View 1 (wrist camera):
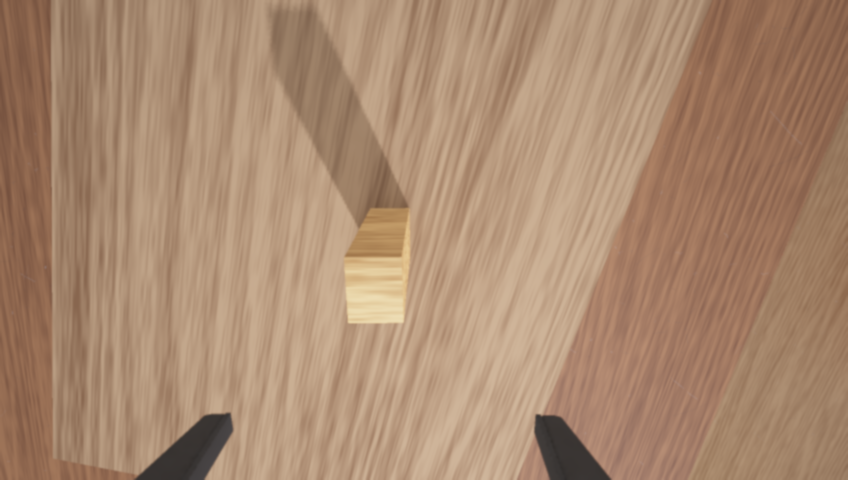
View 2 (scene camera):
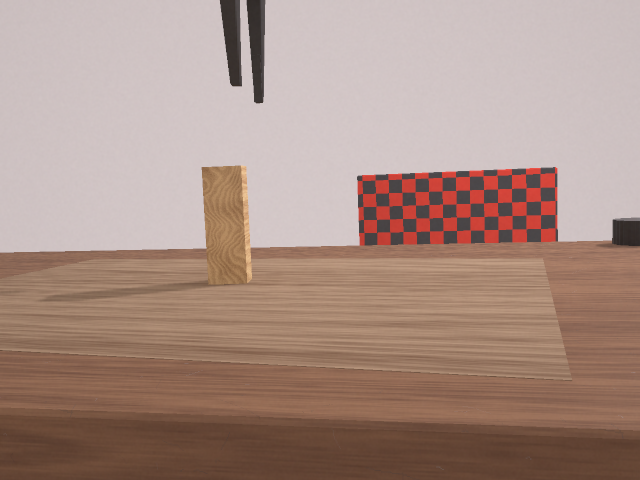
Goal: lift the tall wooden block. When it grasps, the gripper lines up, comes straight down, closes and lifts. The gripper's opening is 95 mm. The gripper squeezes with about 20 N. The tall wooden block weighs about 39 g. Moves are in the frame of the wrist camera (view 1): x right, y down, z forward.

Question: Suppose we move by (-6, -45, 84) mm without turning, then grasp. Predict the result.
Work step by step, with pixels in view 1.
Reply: Open fingertips: (295, 263) and (480, 264)
Their height above the table: 51 mm
Way in: clear.
The fingers overlap it by 39 mm from their tips.
Width at the pads: 23 mm
Once gripped, the pads press on it head-on.
Weight: about 39 g
Center of mass: (384, 255), 2 mm horizontally from the middle of where it's gripped
The pads can hold that.
Answer: It's held firmly, and lifts cleanly.

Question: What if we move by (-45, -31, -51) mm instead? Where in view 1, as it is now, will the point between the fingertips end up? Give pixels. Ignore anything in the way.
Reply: (124, 373)

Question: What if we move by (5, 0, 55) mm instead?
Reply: (406, 369)
